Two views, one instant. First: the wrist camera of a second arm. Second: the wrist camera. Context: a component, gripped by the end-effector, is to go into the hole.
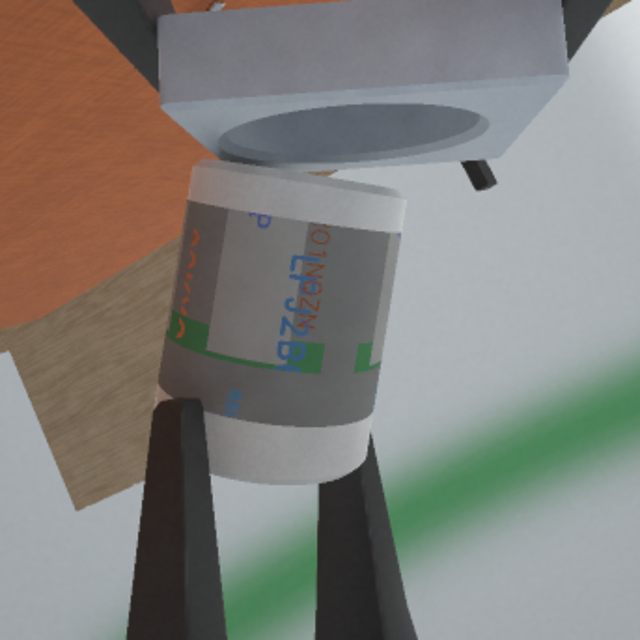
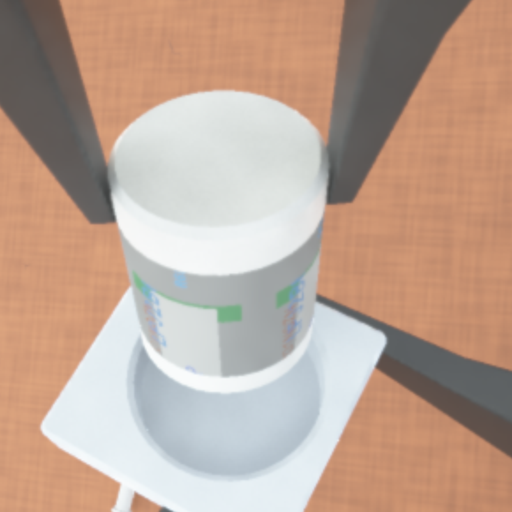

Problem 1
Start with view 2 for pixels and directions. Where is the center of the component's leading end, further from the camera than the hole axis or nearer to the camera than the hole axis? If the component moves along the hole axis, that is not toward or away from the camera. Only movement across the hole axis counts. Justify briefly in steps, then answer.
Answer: View 2: leading end at (226, 322), hole at (228, 377)
View 1: leading end at (301, 174), hole at (354, 138)
Let g be the gap along the axis, d the offset away from view 2's camera, and s the offset to the right in view 2
s ≈ 1.0 mm
In view 2 it looks 16.8 mm out along the axis: 0.3 g + 0.95 d - 0.01 s = 16.8
In view 1 it looks 8.1 mm out along the axis: 0.98 g + 0.12 d - 0.17 s = 8.1
Solving: g = 6.5 mm, d = 15.6 mm
So: further
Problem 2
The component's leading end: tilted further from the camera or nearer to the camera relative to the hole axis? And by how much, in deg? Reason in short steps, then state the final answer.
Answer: If it were straight, the component would be seen about 22° from end-on
It's seen about 37° from end-on
Its rear end leans 37 - 22 = 15° further from the camera, so its leading end points nearer to the camera
So: 15 degrees nearer
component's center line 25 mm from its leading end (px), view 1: (285, 275)
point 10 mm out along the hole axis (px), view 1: (356, 180)
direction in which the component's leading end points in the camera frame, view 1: [0.16, -0.99, 0.01]
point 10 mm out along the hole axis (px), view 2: (227, 367)
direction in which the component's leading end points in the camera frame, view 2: [0.06, 0.61, 0.79]
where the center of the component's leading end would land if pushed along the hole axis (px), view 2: (227, 330)
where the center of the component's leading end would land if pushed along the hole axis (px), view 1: (300, 148)
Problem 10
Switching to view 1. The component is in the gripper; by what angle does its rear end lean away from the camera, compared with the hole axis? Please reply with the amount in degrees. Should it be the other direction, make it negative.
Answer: 8
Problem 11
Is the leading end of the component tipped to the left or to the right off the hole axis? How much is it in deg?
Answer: 13 degrees right
